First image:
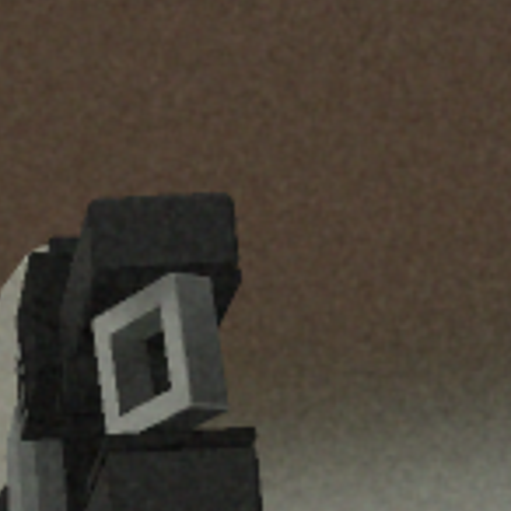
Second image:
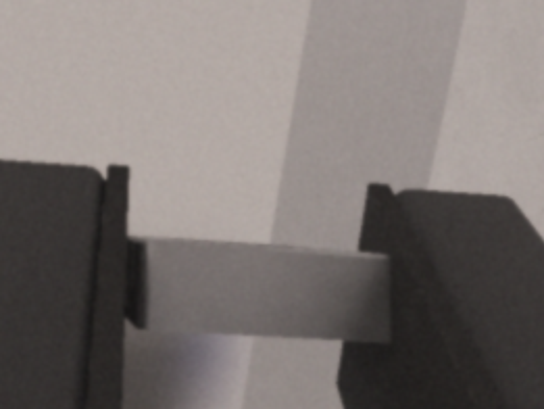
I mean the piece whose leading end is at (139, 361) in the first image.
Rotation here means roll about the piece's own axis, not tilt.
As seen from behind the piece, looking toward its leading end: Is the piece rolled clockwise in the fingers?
Yes
